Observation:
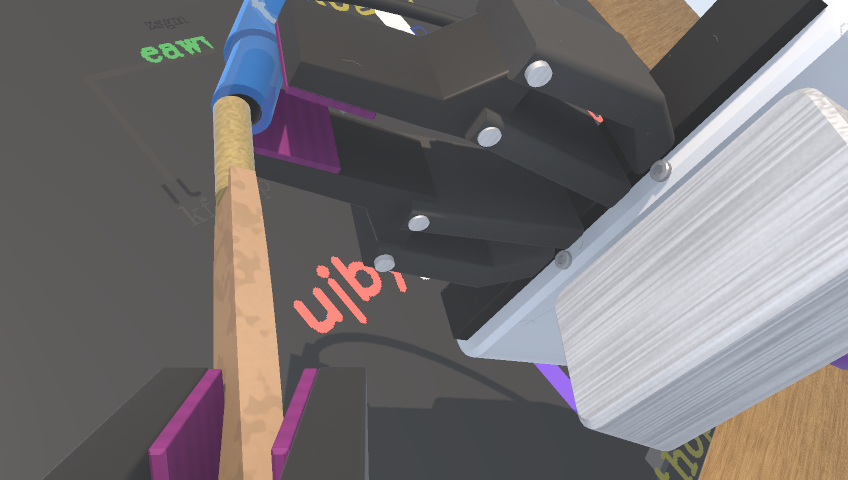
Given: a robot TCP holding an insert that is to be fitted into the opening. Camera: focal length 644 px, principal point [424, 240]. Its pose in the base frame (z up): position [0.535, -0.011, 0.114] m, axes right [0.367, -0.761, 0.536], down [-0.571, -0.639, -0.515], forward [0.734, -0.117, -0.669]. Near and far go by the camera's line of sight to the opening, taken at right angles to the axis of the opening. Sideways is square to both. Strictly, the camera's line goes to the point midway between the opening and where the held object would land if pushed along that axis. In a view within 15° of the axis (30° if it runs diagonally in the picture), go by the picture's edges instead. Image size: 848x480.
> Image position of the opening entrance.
[241, 110]
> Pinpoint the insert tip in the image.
[231, 109]
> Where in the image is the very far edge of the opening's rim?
[237, 123]
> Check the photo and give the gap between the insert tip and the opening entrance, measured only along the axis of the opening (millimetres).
5.2 mm
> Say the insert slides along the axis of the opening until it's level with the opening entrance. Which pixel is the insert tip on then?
[238, 91]
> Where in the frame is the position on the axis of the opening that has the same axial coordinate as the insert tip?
[235, 128]
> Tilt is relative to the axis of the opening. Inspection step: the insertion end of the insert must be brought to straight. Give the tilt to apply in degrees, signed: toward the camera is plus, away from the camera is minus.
-3°
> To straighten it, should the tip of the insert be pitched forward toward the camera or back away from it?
The tip should be pitched back away from the camera.
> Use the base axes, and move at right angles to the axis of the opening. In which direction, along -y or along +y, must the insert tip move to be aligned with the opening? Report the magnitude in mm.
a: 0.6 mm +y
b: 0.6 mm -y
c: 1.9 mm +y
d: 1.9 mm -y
d
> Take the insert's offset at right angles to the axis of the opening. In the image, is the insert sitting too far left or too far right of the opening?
Left
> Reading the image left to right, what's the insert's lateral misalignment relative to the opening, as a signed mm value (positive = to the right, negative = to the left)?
-1.5 mm
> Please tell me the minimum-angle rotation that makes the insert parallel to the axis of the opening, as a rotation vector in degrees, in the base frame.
[-2, 1, -15]
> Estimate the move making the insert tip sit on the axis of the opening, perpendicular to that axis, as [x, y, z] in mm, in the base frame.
[0.4, -1.9, -3.2]
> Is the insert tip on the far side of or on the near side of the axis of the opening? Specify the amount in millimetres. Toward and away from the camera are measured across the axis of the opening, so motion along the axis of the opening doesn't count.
near side, 3.4 mm
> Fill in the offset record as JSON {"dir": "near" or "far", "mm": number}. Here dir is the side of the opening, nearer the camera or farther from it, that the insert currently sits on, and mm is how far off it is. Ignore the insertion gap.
{"dir": "near", "mm": 3.4}
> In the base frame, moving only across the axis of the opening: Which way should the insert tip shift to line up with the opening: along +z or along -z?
-z
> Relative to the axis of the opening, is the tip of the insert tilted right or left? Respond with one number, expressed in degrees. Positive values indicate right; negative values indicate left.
-15
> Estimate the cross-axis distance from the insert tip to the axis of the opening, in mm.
3.7 mm
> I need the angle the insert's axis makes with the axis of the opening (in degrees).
15°
